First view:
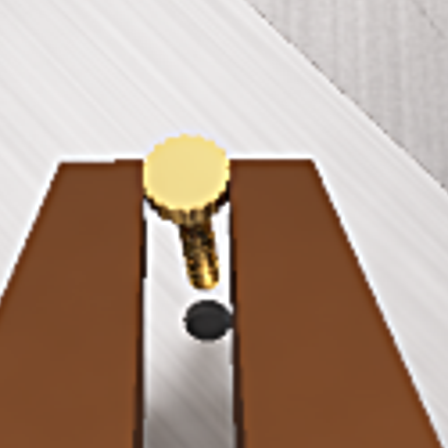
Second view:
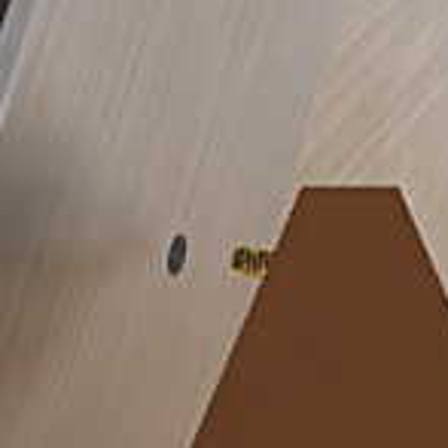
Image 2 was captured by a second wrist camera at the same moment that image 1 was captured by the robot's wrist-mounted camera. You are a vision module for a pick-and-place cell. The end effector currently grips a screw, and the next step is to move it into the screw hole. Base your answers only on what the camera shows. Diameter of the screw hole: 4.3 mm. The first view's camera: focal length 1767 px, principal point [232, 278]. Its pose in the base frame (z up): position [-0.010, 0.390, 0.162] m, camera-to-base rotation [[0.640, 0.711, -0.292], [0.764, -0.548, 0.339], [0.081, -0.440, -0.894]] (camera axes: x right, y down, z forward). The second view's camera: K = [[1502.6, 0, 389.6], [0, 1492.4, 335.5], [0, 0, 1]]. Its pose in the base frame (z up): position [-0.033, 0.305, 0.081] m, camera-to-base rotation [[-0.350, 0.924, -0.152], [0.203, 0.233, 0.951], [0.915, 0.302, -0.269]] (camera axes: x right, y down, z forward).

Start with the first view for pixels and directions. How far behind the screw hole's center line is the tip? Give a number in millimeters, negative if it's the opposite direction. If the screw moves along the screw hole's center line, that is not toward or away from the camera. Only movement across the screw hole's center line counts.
0.8

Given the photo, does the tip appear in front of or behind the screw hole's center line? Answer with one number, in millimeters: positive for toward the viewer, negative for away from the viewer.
-0.8

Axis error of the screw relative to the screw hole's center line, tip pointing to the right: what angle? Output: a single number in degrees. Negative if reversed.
5

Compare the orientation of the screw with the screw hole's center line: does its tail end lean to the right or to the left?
Left
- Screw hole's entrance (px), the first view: [207, 320]
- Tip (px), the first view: [204, 277]
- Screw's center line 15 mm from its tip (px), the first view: [187, 182]
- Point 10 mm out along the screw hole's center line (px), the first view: [208, 261]
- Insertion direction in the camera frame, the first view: [-0.02, 0.51, 0.86]
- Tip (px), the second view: [236, 260]
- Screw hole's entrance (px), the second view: [177, 255]
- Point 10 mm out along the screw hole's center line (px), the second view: [271, 275]
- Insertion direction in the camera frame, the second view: [-0.94, -0.21, 0.25]
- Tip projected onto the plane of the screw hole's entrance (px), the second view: [180, 248]
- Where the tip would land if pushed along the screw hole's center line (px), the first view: [204, 311]
